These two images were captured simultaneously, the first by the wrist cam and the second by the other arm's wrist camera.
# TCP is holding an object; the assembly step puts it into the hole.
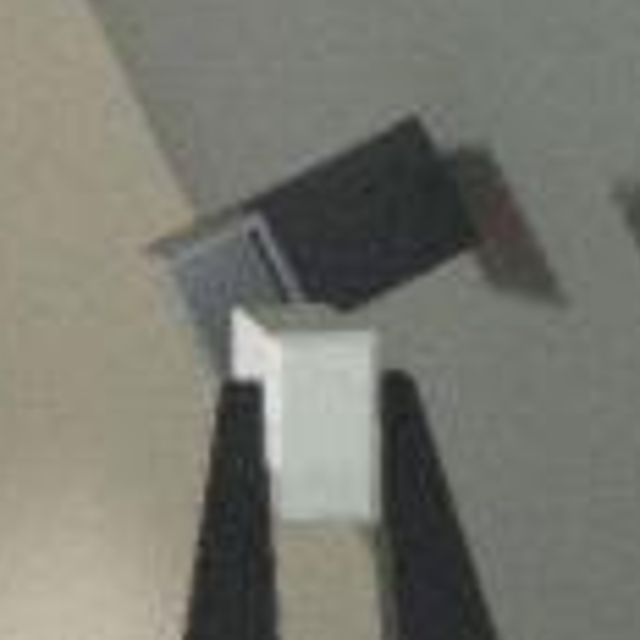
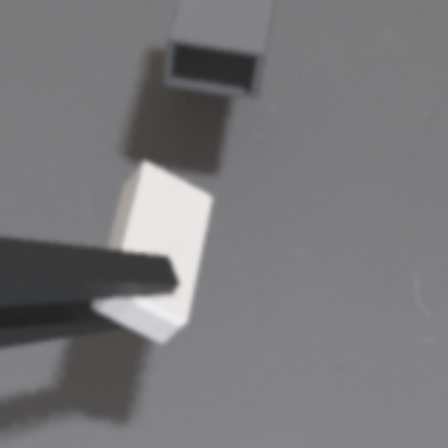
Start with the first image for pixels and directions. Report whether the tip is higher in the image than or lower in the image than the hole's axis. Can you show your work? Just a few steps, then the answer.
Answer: Tip at (277, 381), hole at (246, 311)
Gap along the axis ≈ 38.2 mm
Pushed straight in, it lands at (241, 343)
Its miss has a component of 31.9 px down in the image
Scale that way ≈ 8.49 px/mm
Offset = 31.9 / 8.49 = 3.8 mm
Answer: Lower

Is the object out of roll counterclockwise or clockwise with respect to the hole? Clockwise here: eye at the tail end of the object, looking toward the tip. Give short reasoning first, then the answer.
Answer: Across its tip, its midline runs from (242, 382) to (311, 380)
Matched to the hole, that would run from (246, 396) to (308, 366)
So it's rolled about 25° clockwise
Answer: Clockwise
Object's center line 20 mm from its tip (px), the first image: (304, 410)
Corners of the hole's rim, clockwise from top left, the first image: (172, 266), (255, 226), (320, 355), (237, 396)
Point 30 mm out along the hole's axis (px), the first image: (274, 333)
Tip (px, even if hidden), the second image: (168, 187)
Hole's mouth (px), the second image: (212, 69)
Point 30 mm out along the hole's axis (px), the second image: (190, 168)
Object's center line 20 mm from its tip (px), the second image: (150, 266)
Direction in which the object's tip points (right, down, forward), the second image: [0.23, -0.71, 0.67]
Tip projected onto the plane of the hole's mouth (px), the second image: (198, 58)
